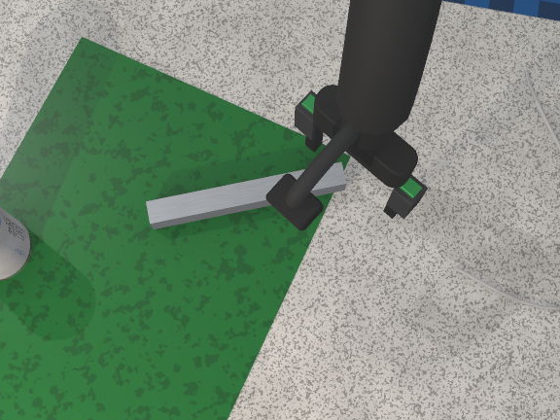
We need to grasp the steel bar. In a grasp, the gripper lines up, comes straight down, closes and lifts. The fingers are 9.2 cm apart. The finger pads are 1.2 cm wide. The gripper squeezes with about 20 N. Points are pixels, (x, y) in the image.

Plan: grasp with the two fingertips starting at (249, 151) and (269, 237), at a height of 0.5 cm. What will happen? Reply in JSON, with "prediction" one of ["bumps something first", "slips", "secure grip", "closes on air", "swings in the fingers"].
{"prediction": "secure grip"}
